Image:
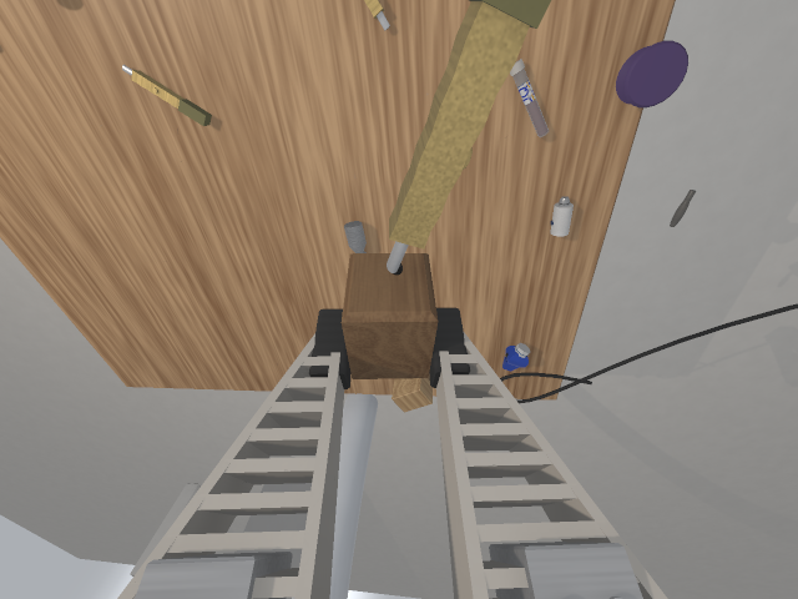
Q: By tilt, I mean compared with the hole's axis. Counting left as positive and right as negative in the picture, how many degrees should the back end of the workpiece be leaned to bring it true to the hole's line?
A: 18°

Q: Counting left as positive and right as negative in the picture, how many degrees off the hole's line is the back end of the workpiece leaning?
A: -18°

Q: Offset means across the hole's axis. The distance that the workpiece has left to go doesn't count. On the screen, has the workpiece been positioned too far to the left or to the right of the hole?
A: It has been positioned too far to the left.

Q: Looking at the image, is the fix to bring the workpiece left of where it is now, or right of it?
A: The fix is to bring it right.

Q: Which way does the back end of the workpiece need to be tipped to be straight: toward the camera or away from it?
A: The back end needs to be tipped toward the camera.

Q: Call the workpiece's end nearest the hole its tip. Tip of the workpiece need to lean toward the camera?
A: No

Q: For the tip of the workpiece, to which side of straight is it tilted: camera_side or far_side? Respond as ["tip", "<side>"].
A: ["tip", "camera_side"]

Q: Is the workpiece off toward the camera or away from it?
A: toward
